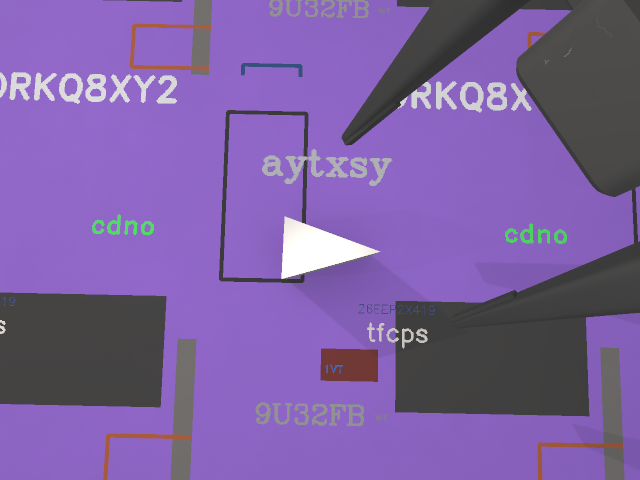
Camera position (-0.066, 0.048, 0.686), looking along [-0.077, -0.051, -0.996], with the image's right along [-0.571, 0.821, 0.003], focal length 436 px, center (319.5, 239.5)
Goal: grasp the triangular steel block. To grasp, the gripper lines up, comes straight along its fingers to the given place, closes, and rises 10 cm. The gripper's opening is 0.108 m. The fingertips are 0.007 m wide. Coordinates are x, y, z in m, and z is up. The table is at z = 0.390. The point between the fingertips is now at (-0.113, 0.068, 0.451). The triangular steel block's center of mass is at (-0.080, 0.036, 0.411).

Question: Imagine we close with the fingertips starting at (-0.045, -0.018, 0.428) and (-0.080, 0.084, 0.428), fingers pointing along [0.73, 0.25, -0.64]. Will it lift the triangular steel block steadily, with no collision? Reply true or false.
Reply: false
